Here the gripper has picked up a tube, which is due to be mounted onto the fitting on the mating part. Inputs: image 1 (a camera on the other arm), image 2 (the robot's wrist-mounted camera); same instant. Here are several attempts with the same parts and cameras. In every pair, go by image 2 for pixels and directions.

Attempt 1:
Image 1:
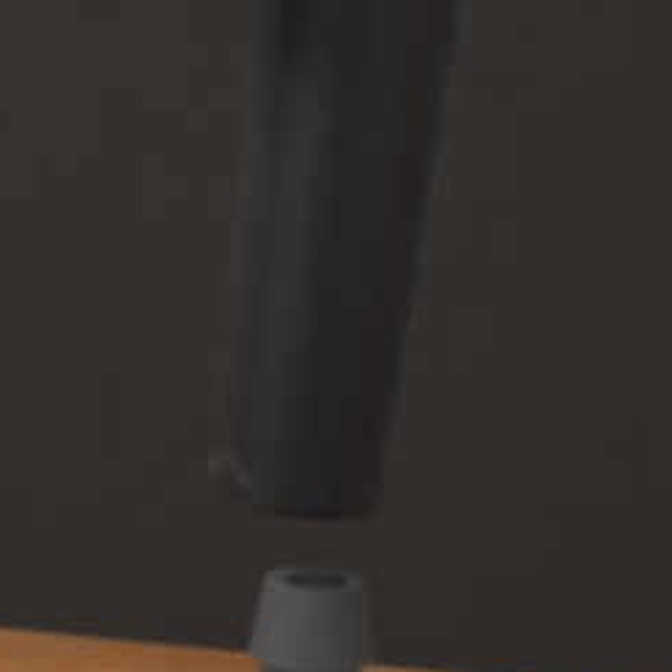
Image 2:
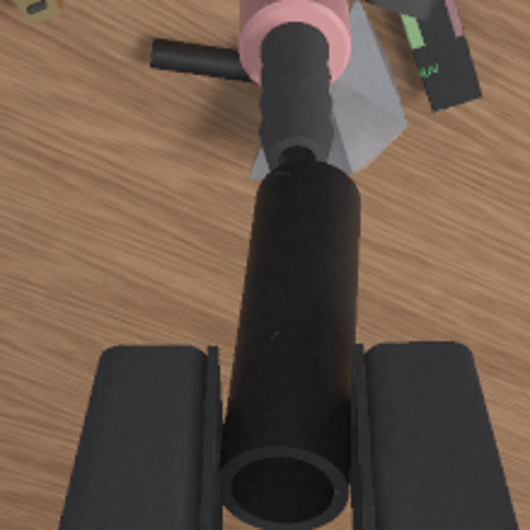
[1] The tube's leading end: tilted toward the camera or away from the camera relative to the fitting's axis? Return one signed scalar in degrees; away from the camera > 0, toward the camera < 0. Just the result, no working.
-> 3

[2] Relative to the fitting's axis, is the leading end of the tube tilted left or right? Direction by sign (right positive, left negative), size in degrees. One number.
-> 4

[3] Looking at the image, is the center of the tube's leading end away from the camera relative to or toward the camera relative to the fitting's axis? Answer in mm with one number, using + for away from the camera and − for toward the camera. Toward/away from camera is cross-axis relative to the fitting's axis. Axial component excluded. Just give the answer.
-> 1.6

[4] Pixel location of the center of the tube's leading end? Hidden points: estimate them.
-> [308, 201]

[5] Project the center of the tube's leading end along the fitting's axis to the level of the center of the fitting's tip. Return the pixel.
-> [307, 171]

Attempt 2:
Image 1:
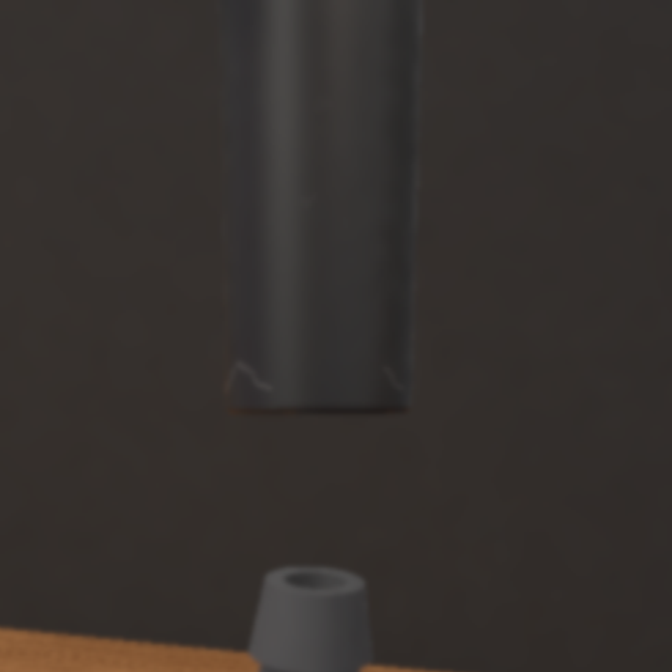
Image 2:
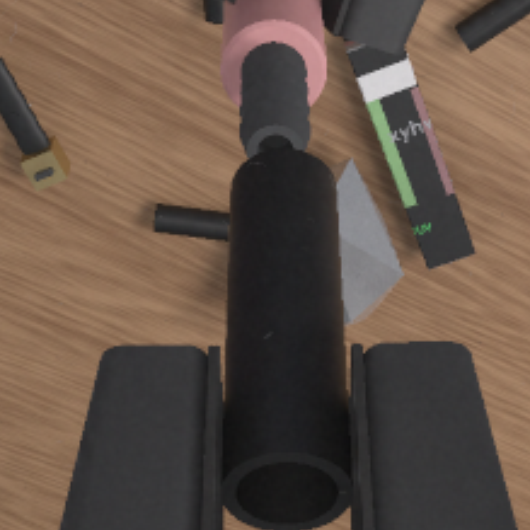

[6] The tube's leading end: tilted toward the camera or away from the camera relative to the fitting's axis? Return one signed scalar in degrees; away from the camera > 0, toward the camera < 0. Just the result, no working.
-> -10

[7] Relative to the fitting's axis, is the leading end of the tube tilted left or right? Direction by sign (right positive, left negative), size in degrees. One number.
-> 1

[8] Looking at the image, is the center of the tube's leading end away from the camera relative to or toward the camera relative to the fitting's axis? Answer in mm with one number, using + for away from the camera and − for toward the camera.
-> -1.0

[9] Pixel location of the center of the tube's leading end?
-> [283, 189]

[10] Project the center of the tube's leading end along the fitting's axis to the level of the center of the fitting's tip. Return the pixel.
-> [282, 143]
